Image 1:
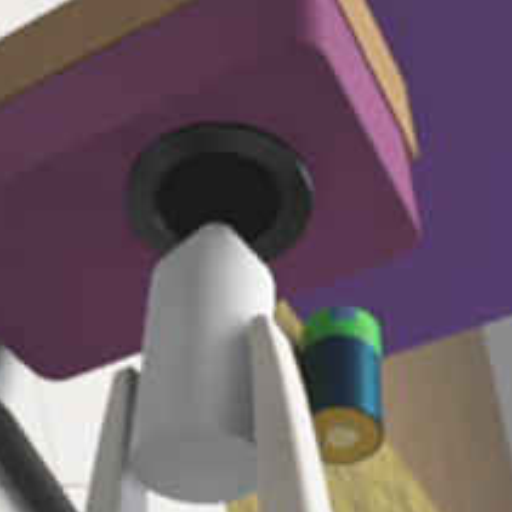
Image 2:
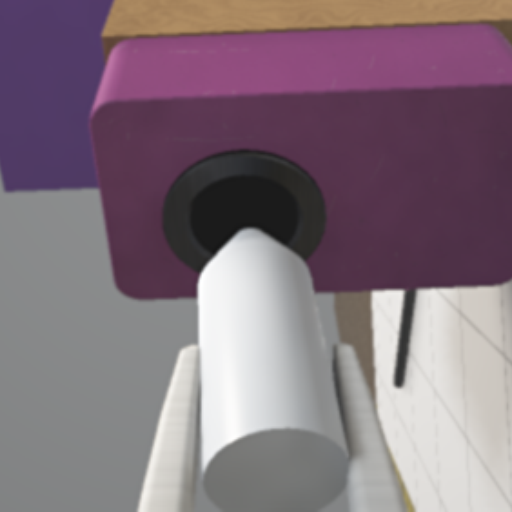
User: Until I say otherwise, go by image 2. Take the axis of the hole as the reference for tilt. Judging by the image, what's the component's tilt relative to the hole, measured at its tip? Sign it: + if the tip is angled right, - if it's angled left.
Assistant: -3°
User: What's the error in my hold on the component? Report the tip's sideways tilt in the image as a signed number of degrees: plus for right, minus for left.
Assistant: -3°
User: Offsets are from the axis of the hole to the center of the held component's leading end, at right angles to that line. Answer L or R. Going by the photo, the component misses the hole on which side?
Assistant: R
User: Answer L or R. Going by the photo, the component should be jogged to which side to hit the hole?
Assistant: L
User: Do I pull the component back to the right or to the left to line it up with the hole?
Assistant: left
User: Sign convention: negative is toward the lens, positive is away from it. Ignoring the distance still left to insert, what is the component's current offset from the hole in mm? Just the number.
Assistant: -0.9
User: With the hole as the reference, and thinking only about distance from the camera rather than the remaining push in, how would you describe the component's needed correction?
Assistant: Further from the camera
